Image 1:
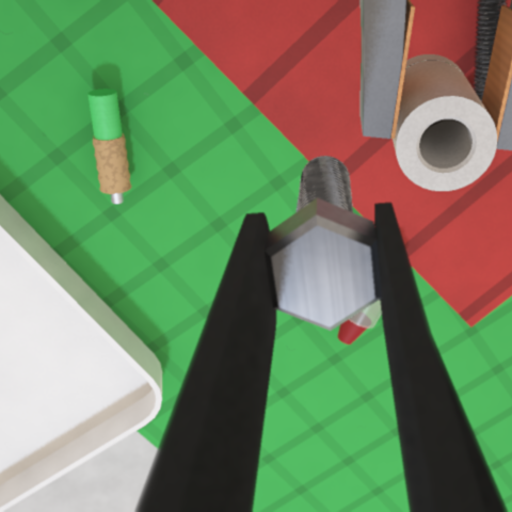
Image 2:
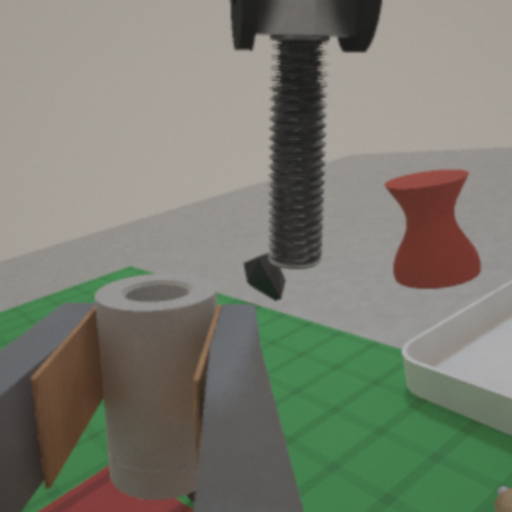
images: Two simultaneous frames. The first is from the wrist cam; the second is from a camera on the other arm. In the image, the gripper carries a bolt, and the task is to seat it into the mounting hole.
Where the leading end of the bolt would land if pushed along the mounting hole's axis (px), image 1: (325, 172)
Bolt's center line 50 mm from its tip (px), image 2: (300, 10)
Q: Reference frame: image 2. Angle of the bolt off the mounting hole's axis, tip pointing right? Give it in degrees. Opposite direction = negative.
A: 0
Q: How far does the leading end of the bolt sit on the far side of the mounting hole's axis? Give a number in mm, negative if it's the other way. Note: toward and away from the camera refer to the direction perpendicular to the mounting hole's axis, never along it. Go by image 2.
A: 6.7
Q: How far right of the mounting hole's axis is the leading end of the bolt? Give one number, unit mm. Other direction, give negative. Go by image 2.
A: 28.8
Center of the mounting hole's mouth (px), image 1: (446, 145)
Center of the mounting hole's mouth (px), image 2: (157, 290)
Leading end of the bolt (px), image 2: (295, 260)
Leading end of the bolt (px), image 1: (325, 178)
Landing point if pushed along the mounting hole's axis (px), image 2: (294, 276)
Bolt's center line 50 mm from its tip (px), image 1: (323, 264)
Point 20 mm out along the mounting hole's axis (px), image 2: (151, 191)
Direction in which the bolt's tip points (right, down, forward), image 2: [-0.02, 0.94, 0.34]
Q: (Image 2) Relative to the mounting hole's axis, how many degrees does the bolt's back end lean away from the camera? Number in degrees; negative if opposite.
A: -6
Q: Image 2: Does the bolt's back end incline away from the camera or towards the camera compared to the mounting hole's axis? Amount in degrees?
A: Towards, 6 deg
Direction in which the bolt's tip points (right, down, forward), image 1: [0.03, -0.40, 0.92]
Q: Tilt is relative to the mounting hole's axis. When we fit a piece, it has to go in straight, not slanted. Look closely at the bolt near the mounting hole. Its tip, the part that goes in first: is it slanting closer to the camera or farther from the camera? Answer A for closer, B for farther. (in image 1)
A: B
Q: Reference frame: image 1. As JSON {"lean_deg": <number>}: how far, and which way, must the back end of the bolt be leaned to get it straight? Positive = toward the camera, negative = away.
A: {"lean_deg": -6}
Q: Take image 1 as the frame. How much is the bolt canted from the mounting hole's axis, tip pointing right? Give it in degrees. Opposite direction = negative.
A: -1
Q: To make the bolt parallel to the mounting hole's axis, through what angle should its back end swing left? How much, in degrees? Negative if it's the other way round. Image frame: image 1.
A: 1
